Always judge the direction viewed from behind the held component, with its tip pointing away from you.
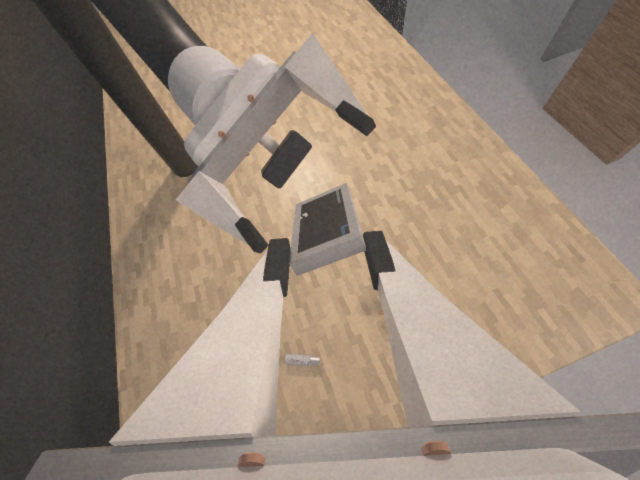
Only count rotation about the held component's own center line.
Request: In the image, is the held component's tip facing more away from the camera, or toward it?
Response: Away
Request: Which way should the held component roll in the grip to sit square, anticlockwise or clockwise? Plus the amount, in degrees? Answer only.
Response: Clockwise, 19.8°
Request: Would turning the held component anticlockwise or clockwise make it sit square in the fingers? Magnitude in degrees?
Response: Clockwise, 19.8°
